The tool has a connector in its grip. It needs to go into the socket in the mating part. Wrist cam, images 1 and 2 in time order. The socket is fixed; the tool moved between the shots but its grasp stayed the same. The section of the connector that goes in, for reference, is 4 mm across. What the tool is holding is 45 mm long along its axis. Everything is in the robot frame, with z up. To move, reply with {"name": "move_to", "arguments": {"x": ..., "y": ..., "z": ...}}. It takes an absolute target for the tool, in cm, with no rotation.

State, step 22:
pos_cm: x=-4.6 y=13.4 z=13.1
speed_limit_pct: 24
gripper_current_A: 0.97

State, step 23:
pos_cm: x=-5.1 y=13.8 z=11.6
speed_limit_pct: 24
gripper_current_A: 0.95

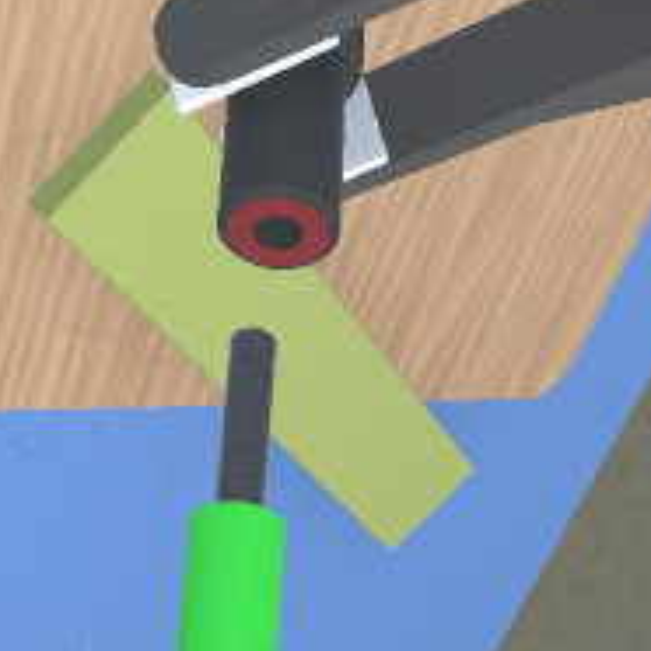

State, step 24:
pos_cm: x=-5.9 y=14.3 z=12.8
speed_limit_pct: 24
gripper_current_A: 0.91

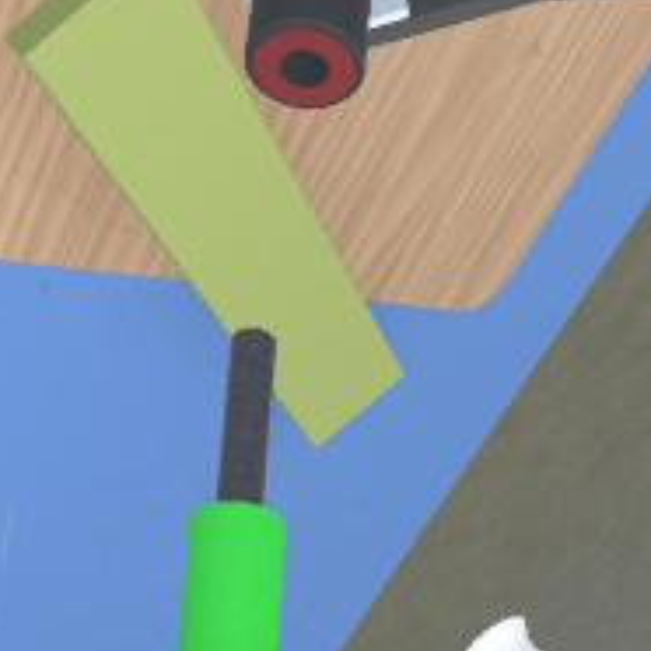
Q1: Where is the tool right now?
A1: x=-5.9 y=14.3 z=12.8
